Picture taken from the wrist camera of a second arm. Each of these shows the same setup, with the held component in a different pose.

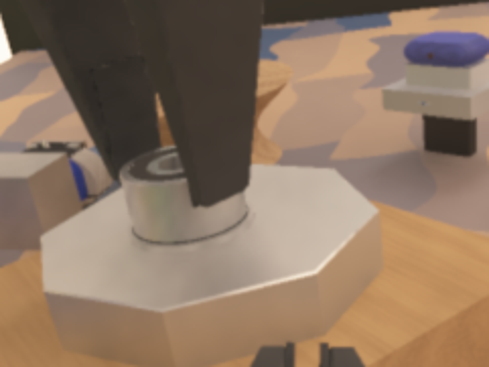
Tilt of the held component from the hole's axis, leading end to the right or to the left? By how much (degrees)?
0°
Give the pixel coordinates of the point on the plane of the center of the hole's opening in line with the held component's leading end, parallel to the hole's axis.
(190, 218)
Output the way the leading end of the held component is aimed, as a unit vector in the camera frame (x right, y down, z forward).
[0.13, 0.85, 0.52]

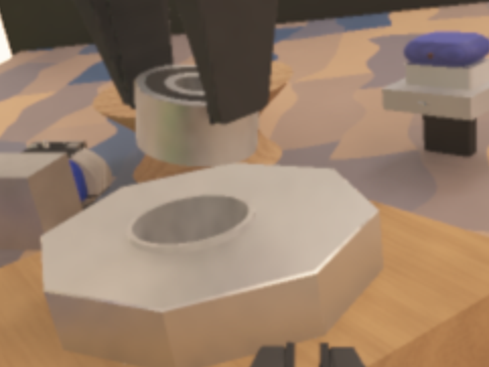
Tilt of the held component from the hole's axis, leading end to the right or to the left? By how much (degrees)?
left, 11°
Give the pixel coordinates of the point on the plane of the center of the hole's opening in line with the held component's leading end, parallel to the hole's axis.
(210, 211)
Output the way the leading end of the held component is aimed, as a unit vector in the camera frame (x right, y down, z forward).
[-0.08, 0.82, 0.57]

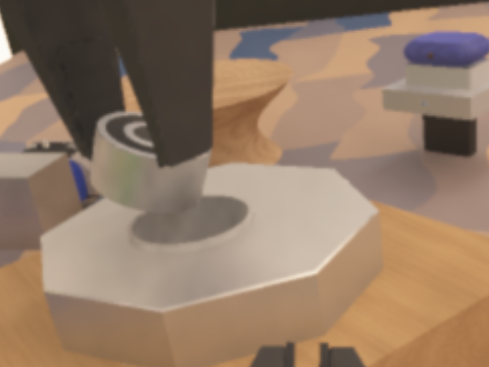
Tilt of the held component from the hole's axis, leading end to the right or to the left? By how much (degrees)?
left, 20°
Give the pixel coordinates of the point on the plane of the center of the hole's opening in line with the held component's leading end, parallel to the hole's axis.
(151, 205)
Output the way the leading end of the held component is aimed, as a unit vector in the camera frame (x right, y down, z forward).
[-0.24, 0.80, 0.55]

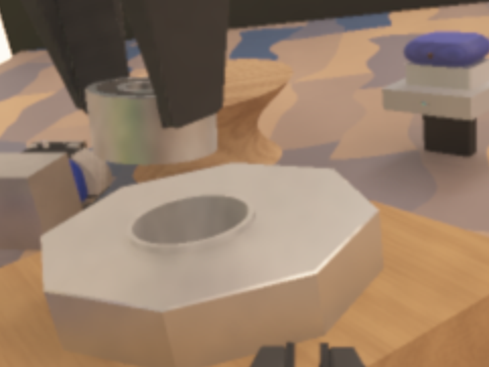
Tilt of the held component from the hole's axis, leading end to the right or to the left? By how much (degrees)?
left, 8°
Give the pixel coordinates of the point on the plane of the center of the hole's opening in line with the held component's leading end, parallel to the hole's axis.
(173, 226)
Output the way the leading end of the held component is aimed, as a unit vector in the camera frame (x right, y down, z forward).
[0.00, 0.89, 0.45]
